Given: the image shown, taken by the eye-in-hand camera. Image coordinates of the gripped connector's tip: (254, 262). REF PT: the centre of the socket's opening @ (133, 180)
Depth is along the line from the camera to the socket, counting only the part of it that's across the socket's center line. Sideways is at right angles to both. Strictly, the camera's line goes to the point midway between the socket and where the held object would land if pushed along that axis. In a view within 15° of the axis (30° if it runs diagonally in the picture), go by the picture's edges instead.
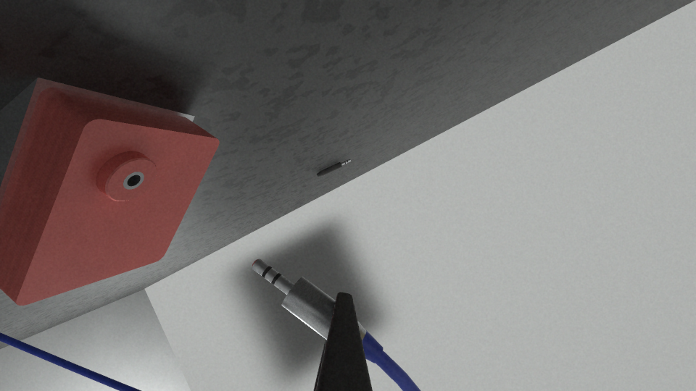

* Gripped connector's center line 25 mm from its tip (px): (323, 314)
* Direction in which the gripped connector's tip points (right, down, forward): [-0.82, -0.54, 0.17]
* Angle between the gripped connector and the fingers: 69 deg
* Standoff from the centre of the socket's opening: 42.3 mm
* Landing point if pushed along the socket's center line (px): (151, 185)
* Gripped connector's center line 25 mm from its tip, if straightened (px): (323, 314)
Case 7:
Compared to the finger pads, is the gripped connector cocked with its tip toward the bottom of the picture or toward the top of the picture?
Up
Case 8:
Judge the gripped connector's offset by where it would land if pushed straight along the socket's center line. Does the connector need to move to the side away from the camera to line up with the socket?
No
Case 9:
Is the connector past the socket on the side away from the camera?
Yes
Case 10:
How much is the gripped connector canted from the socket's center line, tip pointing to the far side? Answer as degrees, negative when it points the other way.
0
